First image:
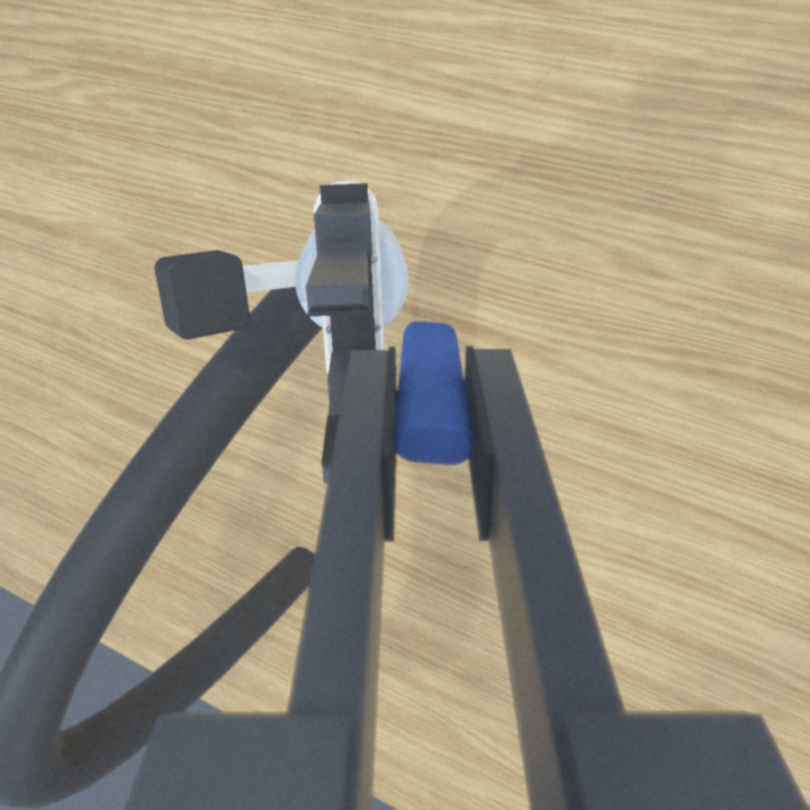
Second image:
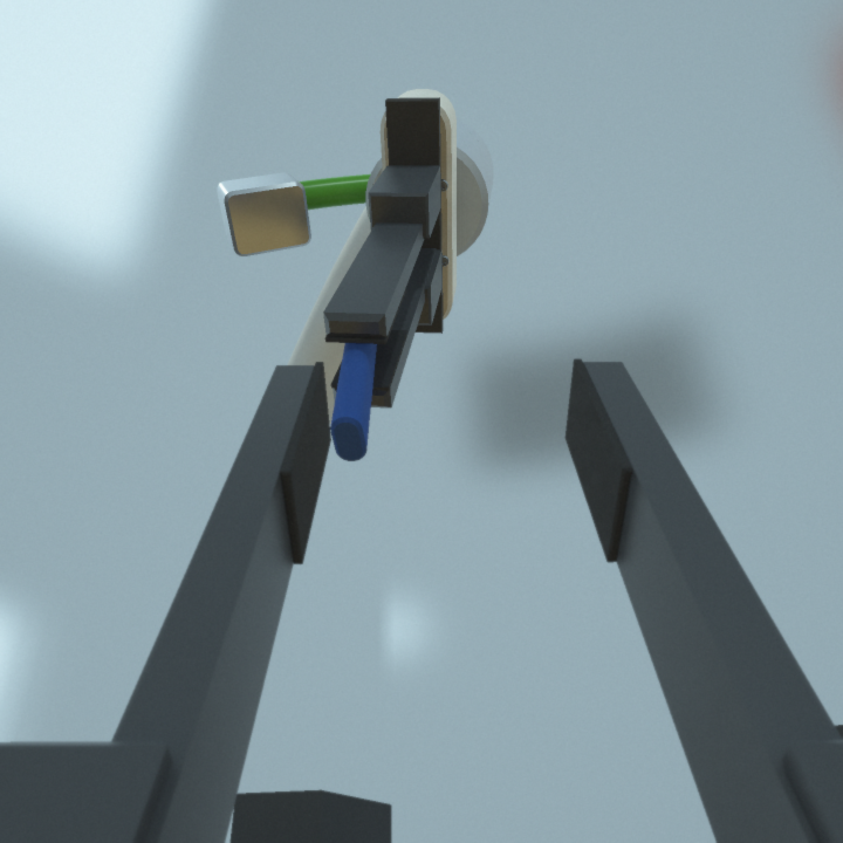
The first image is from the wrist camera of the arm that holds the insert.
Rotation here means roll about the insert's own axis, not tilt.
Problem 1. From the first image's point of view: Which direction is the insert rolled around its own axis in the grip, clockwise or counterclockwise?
Clockwise
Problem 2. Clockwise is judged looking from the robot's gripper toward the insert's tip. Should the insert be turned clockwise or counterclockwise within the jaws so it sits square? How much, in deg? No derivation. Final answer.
Counterclockwise, 5°
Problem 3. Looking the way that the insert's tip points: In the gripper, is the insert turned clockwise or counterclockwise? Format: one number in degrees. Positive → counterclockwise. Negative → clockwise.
-5
